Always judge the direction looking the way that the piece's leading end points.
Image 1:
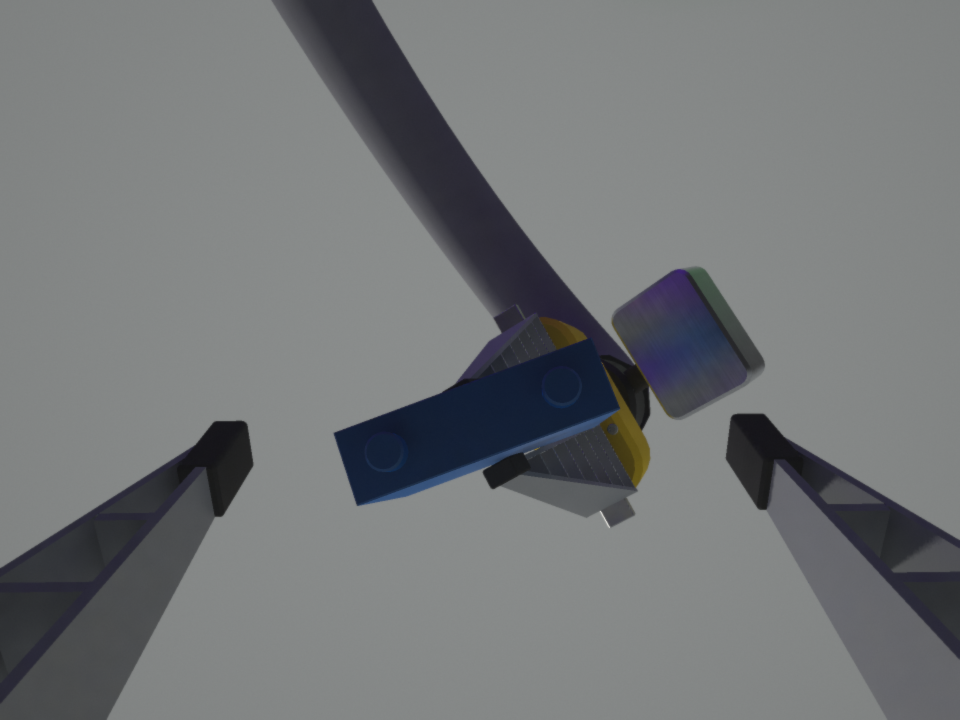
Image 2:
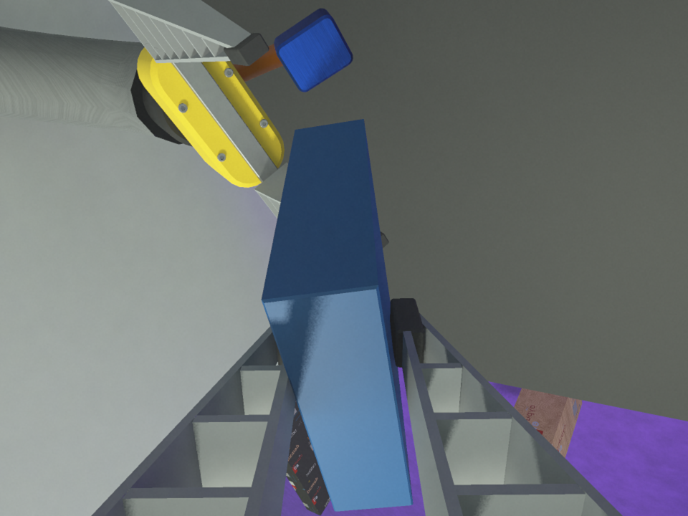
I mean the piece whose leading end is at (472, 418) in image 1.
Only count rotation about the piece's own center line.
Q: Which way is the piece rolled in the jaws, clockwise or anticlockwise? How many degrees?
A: 8° anticlockwise
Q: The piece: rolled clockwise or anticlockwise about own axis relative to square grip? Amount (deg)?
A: 8° anticlockwise
